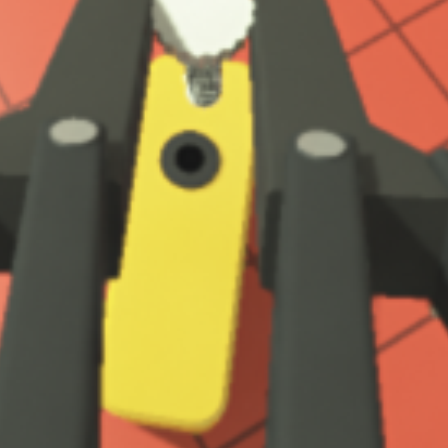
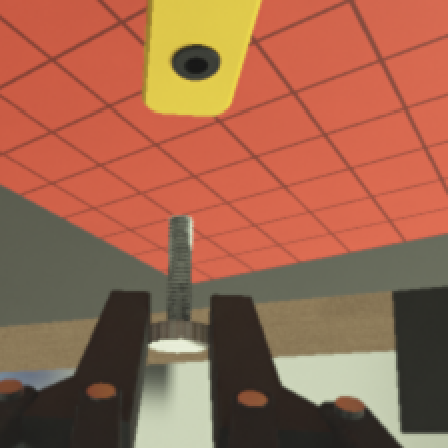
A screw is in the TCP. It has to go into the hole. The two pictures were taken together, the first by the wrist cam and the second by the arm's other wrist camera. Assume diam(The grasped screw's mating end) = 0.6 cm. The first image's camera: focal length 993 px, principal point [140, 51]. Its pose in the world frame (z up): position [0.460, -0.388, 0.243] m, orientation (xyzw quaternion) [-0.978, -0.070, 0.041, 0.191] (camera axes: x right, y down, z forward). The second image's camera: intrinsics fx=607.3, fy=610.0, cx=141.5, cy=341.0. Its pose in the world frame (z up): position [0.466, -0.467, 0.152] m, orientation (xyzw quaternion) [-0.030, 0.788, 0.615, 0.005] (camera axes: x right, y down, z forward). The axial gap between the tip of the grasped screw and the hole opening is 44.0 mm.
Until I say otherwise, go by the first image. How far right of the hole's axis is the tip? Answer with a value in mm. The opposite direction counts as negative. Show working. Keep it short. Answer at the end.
Tip at [204, 92], hole at [189, 158]
Gap along the axis ≈ 44.0 mm
Pushed straight in, it lands at [202, 164]
Its miss has a component of 13.1 px right
Scale that way ≈ 4.82 px/mm
Offset = 13.1 / 4.82 = 2.7 mm
Final answer: +2.7
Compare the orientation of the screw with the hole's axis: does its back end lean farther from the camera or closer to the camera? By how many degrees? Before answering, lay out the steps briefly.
If it were straight, the screw would be seen about 20° from end-on
It's seen about 22° from end-on
Its back end leans 22 - 20 = 2° farther from the camera, so its tip points closer to the camera
Final answer: farther, 2°
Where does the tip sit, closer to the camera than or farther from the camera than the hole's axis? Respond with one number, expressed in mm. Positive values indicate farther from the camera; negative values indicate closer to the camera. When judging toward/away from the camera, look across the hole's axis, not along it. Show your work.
The first image: tip at [204, 92], hole at [189, 158]
The second image: tip at [180, 219], hole at [196, 66]
Let g be the gap along the axis, d the offset away from the first image's camera, and s the offset to the right in the first image
s ≈ 2.7 mm
In the first image it looks 11.0 mm out along the axis: 0.28 g + 0.96 d - 0.02 s = 11.0
In the second image it looks 33.7 mm out along the axis: 0.78 g + 0.62 d + 0.02 s = 33.7
Solving: g = 44.2 mm, d = -1.4 mm
Final answer: -1.4
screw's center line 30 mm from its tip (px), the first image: [202, 12]
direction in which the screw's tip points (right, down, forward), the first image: [0.07, 0.41, 0.91]
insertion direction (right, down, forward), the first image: [0.05, 0.38, 0.92]
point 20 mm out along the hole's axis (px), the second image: [194, 134]
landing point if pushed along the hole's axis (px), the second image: [185, 63]
